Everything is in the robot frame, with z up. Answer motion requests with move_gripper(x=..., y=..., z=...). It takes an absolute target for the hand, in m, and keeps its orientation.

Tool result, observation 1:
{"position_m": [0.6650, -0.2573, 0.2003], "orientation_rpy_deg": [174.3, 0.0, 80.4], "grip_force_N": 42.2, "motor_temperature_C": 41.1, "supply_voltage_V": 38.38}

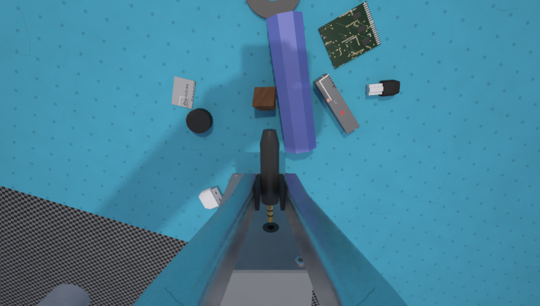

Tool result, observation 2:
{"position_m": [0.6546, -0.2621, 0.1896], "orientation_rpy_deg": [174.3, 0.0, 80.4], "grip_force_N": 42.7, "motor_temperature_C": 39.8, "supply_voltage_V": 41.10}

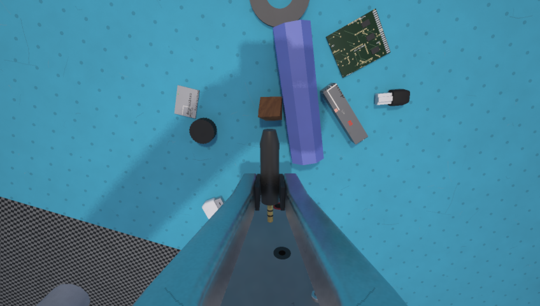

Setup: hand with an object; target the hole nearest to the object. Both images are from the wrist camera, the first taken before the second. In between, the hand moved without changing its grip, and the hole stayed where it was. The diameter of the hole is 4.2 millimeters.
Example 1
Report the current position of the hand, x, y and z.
[0.6546, -0.2621, 0.1896]
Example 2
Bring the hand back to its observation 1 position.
move_gripper(x=0.6650, y=-0.2573, z=0.2003)
